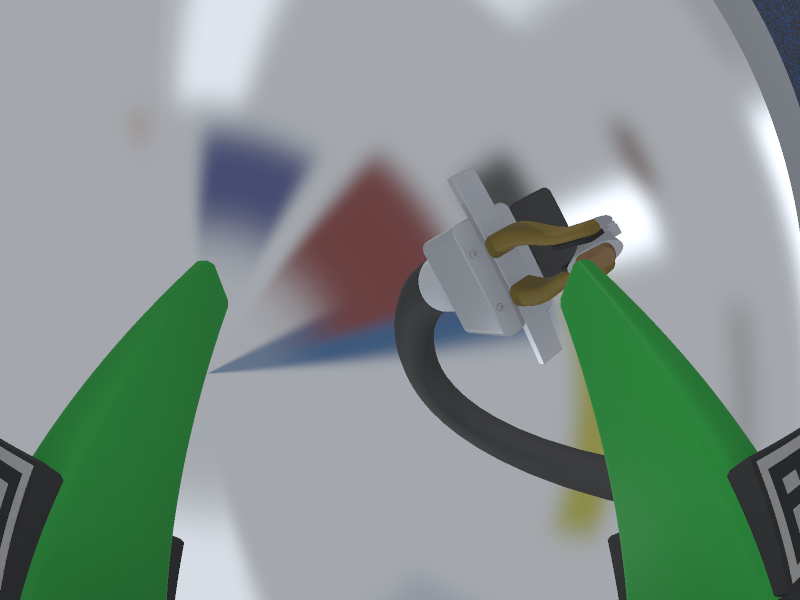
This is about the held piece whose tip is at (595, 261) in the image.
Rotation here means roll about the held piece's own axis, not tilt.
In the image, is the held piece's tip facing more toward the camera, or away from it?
Toward
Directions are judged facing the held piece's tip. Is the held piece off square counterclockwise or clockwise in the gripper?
Counterclockwise
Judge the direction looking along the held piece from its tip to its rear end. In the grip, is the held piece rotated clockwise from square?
No
